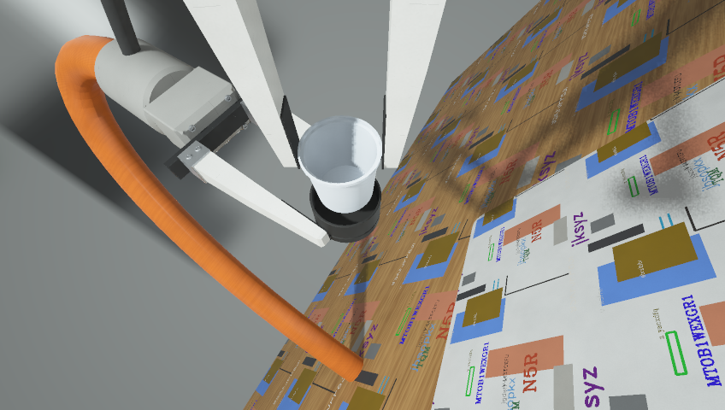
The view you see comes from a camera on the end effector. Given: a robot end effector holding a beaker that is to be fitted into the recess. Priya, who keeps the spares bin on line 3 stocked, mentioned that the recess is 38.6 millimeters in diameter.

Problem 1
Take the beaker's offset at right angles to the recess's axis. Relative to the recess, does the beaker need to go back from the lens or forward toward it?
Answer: Forward toward the lens, 3.6 mm.
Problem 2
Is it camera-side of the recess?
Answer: No.
